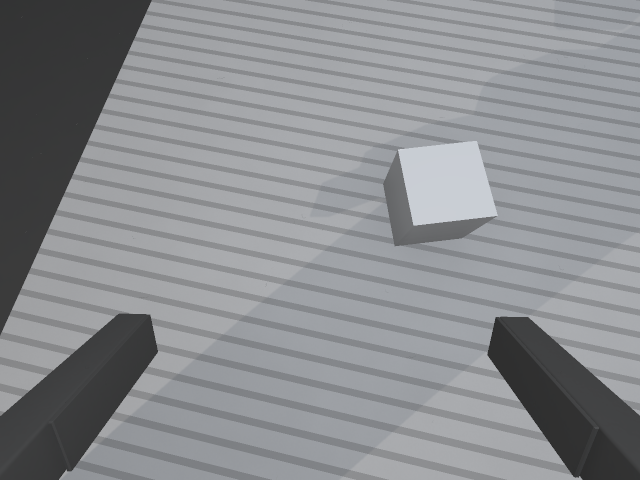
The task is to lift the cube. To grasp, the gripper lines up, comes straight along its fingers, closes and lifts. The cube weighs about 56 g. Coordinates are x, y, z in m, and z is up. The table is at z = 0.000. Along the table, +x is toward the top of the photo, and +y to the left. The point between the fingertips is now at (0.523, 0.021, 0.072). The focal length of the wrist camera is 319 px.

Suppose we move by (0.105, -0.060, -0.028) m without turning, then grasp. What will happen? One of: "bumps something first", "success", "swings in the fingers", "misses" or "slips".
misses

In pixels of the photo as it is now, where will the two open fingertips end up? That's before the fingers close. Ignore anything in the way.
(332, 111) and (554, 111)
